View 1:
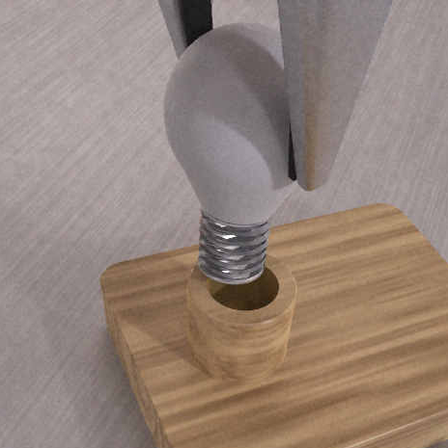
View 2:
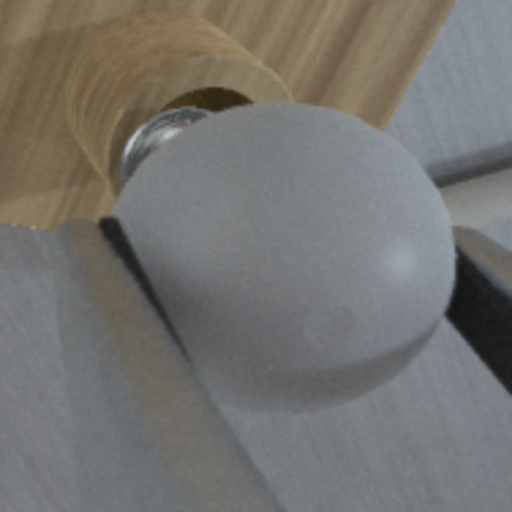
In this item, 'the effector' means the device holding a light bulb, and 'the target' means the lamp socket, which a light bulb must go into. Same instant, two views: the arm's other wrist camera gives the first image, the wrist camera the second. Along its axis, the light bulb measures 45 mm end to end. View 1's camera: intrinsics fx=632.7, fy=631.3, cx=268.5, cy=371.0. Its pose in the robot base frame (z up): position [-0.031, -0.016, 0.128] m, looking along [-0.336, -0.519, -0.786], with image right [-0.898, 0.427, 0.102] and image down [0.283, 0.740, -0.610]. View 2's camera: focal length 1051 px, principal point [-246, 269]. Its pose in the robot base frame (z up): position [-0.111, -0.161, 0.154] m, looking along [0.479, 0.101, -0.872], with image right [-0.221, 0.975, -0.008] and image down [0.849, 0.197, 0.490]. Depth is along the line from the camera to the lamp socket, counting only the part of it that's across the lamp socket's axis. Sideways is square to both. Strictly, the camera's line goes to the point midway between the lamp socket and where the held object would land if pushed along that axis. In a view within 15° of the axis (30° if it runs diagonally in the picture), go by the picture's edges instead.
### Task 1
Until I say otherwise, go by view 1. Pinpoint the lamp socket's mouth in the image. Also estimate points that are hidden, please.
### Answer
[242, 284]
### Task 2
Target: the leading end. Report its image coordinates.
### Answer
[230, 266]
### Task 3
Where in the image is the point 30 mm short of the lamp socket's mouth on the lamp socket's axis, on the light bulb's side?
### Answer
[255, 157]
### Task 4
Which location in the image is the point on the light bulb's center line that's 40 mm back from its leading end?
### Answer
[252, 60]
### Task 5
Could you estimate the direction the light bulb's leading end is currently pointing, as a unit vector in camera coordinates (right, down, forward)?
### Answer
[-0.13, 0.72, 0.68]
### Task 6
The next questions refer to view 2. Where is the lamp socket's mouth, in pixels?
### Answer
[201, 147]
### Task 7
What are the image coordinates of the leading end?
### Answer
[179, 162]
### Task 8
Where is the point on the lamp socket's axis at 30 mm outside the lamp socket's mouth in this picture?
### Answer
[315, 269]
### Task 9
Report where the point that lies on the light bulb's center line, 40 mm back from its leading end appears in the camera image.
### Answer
[305, 300]
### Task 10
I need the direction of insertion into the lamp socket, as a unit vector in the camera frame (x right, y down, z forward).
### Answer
[0.01, -0.49, 0.87]
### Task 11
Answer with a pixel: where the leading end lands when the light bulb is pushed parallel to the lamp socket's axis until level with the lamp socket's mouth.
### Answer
[171, 153]
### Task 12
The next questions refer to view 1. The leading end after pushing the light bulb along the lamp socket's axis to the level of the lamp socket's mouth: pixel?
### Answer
[230, 275]
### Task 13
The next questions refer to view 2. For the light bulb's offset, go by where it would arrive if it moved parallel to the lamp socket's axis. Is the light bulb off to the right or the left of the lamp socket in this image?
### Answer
The left
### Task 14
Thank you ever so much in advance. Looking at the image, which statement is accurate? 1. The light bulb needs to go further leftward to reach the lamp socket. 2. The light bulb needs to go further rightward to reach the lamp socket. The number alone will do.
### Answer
2
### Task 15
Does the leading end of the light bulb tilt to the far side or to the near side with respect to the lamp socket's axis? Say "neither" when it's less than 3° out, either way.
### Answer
Far side
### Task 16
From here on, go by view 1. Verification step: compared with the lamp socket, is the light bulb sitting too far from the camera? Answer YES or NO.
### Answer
YES
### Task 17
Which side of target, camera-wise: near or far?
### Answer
Far.
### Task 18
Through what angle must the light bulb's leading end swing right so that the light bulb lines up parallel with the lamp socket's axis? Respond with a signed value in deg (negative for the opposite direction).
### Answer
2
